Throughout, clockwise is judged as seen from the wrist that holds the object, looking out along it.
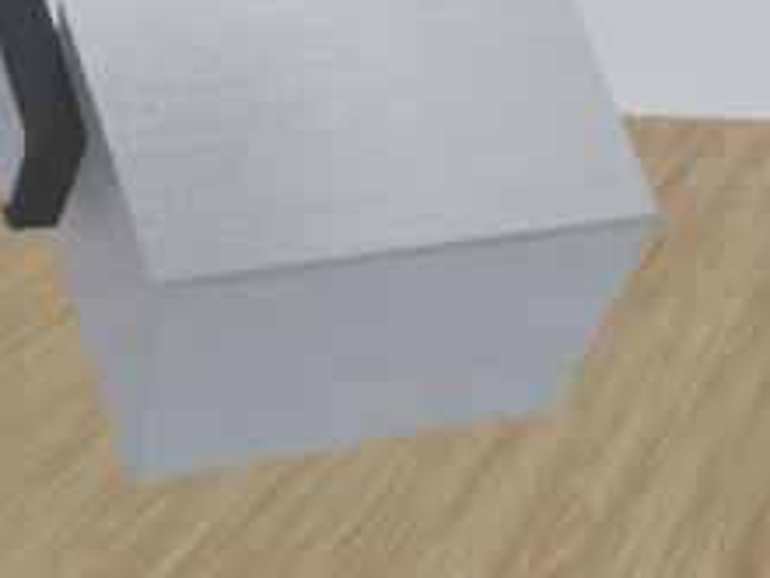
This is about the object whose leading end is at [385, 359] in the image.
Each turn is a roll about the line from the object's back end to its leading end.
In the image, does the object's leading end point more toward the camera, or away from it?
Toward
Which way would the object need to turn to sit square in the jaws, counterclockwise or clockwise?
Counterclockwise
